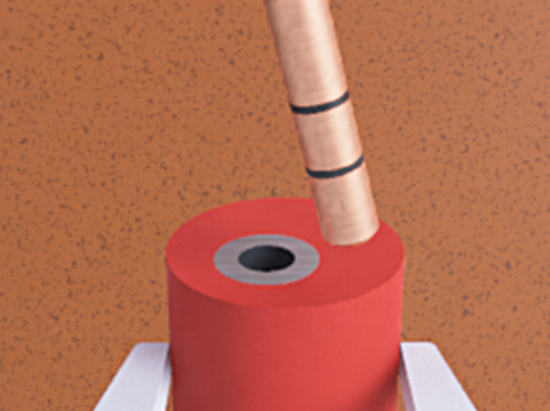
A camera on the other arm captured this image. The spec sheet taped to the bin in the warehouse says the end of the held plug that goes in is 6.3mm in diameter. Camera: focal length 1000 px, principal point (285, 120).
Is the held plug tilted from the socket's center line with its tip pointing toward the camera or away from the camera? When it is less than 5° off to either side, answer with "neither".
neither

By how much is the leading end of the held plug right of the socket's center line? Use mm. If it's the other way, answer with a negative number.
9.8

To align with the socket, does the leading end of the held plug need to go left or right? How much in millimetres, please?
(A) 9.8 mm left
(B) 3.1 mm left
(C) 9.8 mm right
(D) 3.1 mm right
A

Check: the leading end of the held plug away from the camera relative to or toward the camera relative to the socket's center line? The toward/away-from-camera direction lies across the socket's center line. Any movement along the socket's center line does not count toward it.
toward

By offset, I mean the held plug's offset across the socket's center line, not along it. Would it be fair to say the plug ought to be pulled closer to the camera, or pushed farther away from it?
pushed

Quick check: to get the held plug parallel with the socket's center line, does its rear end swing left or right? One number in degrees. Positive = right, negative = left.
13.4

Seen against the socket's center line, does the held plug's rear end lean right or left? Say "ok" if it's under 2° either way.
left

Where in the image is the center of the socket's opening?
(266, 258)

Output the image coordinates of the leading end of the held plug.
(352, 237)

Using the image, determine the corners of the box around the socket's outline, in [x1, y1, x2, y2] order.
[238, 245, 295, 272]

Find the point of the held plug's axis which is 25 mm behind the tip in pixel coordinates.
(301, 26)

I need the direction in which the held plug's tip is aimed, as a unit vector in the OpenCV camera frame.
[0.23, 0.91, 0.36]

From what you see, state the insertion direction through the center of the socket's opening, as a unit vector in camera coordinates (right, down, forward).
[0.00, 0.94, 0.35]

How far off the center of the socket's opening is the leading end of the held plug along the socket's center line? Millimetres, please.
6.0 mm

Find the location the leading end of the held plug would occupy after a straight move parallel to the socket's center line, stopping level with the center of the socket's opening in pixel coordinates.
(351, 284)

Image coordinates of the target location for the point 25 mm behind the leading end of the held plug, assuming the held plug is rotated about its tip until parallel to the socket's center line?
(358, 18)
